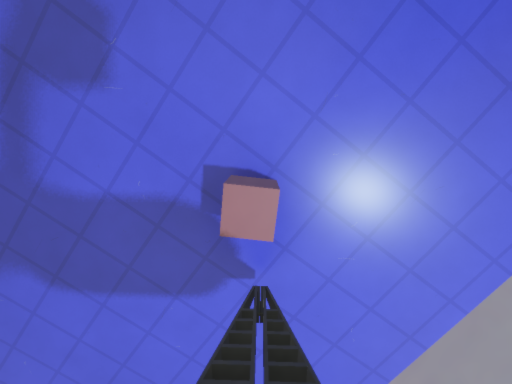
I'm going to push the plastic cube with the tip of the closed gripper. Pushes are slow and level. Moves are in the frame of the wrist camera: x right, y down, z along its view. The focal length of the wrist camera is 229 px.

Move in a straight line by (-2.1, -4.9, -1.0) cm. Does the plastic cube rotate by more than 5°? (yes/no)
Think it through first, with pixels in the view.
The push goes from (260, 290) to (226, 218).
In the view, it goes mostly up.
The center of mass is at (250, 205).
The push's line passes left of the center of mass.
Pushing up, left of the center of mass, turns it clockwise.
Answer: yes

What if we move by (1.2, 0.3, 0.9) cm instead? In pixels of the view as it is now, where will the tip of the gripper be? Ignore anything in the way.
(276, 289)

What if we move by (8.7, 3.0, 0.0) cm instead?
(392, 335)

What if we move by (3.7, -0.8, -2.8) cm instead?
(330, 298)

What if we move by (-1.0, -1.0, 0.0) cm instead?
(245, 275)

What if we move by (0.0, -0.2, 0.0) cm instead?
(260, 287)
